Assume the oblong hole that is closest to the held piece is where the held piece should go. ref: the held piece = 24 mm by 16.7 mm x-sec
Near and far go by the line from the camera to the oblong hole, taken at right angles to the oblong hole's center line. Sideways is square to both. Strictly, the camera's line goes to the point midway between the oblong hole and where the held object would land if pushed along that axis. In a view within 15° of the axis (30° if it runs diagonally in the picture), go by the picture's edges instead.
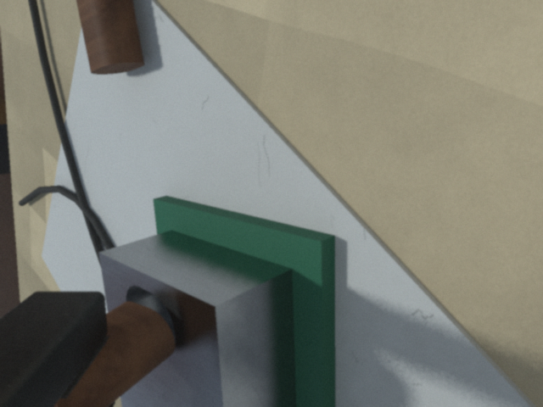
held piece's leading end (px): [146, 328]
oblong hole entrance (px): [149, 319]
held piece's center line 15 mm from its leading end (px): [104, 358]
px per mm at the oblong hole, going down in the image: 3.2
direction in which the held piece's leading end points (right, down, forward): [0.56, -0.34, 0.75]
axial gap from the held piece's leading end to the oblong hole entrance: 3.7 mm
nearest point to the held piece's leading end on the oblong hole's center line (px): [138, 324]
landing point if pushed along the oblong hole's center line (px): [157, 323]
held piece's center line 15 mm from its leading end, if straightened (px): [99, 351]
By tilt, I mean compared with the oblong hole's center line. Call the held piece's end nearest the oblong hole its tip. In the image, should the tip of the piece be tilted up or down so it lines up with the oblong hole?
down
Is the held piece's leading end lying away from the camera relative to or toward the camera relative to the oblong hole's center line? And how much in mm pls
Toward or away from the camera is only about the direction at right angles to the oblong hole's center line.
toward, 3.9 mm
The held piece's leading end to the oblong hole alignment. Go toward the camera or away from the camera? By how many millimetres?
away, 3.9 mm
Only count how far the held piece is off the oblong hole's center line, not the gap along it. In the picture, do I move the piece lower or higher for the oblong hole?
Move it higher in the picture.
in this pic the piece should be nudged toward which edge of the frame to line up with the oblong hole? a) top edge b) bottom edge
a
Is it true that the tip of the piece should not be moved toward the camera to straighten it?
No
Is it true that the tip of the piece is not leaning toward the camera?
Yes
